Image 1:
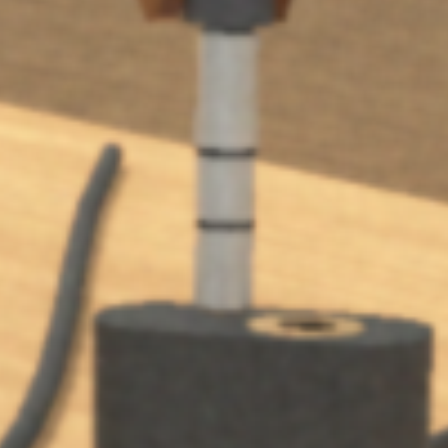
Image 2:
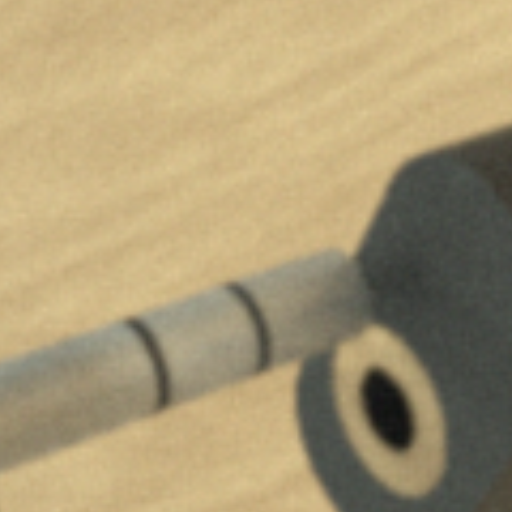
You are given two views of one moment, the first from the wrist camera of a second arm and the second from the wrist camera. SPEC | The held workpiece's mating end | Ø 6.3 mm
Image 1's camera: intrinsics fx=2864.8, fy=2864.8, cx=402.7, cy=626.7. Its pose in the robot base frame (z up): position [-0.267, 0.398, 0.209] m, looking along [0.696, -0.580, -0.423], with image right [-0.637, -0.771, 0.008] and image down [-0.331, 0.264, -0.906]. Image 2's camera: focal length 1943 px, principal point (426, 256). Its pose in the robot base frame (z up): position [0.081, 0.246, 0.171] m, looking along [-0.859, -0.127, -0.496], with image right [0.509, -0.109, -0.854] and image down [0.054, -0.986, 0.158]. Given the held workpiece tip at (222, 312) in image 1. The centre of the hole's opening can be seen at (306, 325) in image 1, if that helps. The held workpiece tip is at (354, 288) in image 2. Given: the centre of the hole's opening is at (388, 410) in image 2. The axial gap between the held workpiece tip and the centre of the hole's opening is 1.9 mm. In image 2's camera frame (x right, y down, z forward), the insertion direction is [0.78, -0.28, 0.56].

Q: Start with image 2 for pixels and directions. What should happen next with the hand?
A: Move the held workpiece 8.6 mm down in the image and 4.7 mm away from the camera. Then slide it straight in.
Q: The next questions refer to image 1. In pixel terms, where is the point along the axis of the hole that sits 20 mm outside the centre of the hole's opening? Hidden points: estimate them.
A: (311, 137)
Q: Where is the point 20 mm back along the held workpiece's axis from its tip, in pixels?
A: (226, 121)
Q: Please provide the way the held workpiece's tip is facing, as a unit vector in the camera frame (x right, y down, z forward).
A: [-0.04, 0.96, 0.28]
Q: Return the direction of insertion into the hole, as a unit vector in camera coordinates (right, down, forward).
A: [-0.04, 0.96, 0.28]
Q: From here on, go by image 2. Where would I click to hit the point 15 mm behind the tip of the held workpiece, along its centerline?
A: (164, 357)
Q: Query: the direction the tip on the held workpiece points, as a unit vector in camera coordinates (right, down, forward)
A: [0.78, -0.28, 0.56]
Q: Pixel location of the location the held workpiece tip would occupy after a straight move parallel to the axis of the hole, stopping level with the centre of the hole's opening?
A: (376, 280)
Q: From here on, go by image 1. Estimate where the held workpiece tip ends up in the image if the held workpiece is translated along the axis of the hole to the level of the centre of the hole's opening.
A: (222, 330)
